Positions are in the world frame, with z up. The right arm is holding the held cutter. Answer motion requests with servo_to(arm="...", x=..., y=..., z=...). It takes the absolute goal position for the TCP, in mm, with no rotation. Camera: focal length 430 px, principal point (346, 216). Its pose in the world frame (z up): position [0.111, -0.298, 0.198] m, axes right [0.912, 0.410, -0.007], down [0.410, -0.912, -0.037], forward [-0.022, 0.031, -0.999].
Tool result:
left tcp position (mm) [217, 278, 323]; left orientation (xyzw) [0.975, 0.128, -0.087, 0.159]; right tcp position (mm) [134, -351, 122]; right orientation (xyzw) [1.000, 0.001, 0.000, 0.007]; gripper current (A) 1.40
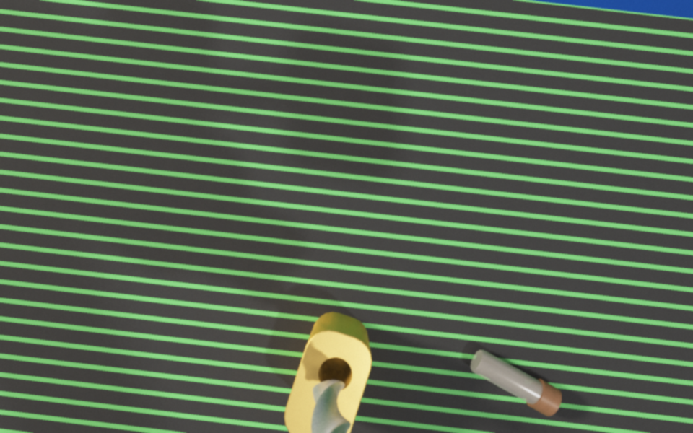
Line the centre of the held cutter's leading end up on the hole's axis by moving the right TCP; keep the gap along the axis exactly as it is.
servo_to(arm="right", x=135, y=-348, z=122)
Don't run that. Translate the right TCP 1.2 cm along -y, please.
servo_to(arm="right", x=134, y=-363, z=122)
